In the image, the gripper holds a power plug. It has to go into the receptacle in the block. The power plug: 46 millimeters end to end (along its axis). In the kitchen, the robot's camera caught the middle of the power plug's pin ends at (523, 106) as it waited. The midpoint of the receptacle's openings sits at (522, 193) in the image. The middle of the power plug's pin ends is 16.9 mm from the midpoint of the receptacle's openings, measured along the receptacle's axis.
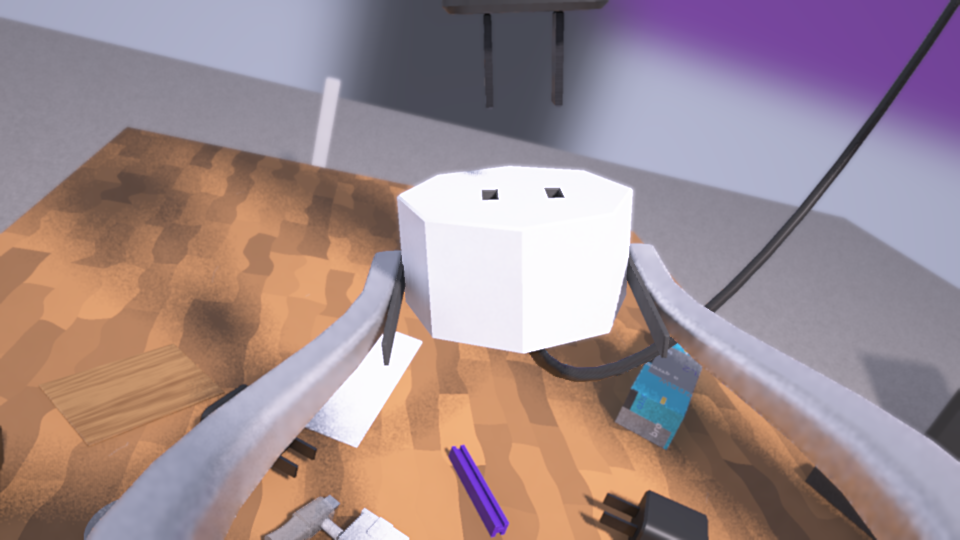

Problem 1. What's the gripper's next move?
It's lined up and straight, so push it straight in.
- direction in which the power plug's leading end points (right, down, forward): [0.03, 0.93, 0.37]
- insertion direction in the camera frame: [0.03, 0.93, 0.37]
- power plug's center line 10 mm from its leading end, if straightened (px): (522, 50)
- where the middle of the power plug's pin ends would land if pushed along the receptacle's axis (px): (523, 193)
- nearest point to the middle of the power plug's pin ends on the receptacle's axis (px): (521, 106)
